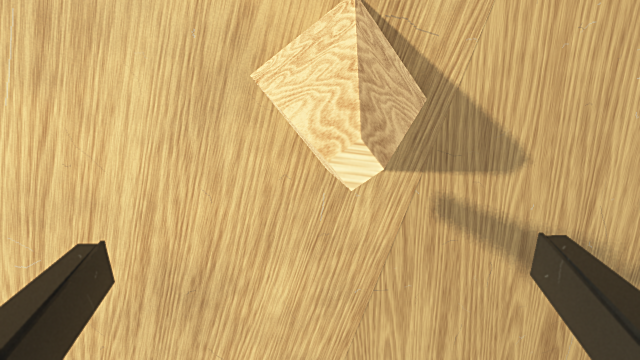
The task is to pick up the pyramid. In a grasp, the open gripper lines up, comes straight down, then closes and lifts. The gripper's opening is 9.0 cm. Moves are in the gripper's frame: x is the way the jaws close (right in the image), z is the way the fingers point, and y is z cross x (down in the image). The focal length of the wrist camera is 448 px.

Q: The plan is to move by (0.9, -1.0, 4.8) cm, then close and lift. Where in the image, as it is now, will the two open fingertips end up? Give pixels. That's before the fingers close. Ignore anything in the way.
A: (200, 142) and (498, 136)

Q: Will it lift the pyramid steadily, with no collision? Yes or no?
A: Yes

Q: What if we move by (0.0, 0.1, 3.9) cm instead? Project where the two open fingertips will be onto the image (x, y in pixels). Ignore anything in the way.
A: (167, 189) and (474, 184)
